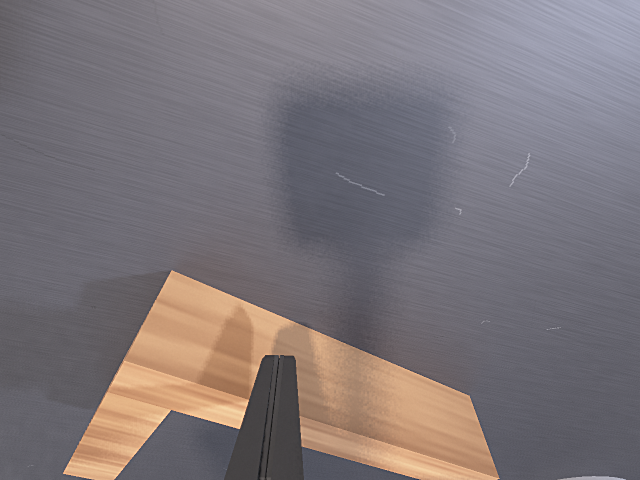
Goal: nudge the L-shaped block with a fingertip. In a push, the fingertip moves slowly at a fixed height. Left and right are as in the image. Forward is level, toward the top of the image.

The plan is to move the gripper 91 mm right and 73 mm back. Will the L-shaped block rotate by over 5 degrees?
No
